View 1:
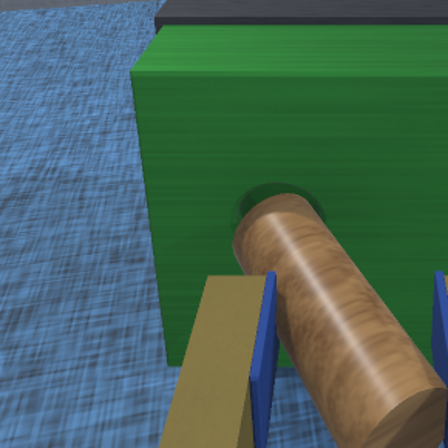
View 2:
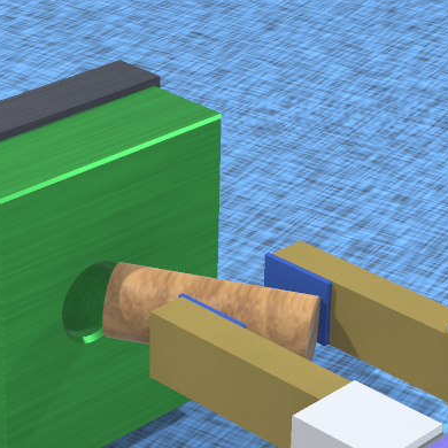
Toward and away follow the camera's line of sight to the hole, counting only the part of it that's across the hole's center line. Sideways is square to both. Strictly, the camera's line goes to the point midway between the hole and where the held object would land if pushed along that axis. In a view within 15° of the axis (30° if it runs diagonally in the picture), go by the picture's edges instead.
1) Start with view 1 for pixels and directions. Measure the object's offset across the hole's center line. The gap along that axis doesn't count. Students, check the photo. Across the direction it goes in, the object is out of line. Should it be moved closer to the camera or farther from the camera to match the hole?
Farther
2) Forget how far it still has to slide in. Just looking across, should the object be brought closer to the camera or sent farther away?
farther away
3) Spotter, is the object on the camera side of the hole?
Yes
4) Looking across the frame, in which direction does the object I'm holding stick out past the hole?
To the left.
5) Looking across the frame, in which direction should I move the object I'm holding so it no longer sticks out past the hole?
To the right.
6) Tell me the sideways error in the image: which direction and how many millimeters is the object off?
Left, 1 mm
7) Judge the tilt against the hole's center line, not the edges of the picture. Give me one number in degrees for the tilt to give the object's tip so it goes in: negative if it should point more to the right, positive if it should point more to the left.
-30°
